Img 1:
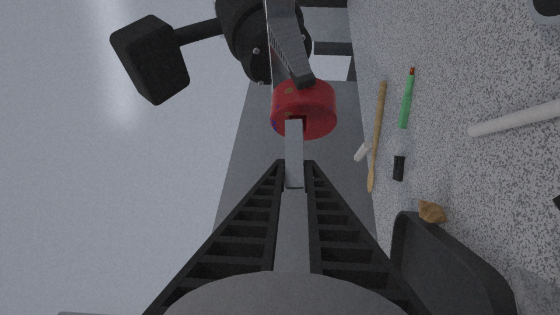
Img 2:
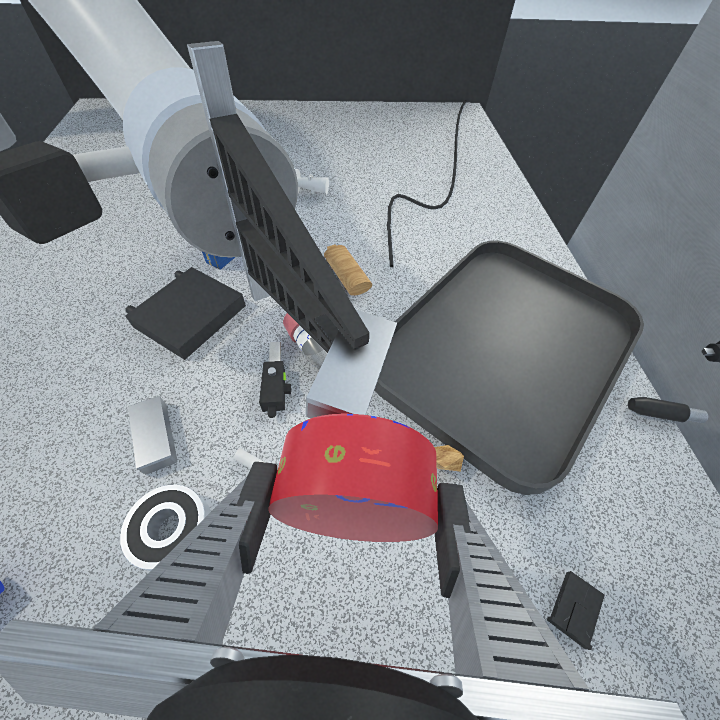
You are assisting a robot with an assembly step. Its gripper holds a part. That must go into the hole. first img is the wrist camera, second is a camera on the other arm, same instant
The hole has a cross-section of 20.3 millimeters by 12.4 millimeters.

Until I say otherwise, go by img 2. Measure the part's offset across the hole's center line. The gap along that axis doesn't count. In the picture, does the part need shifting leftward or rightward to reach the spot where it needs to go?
It needs shifting rightward.
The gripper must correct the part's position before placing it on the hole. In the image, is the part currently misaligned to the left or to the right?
To the left
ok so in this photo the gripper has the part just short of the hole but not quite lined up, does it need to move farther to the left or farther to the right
farther to the right
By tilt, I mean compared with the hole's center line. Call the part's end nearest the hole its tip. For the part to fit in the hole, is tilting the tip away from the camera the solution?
Yes
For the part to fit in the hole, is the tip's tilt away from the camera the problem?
No
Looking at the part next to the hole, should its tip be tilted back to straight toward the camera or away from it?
Its tip should be tilted back away from the camera.
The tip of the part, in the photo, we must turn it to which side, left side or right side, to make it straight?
right
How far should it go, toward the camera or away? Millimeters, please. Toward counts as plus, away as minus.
-1.8 mm
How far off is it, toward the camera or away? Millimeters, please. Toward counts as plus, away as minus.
+1.8 mm
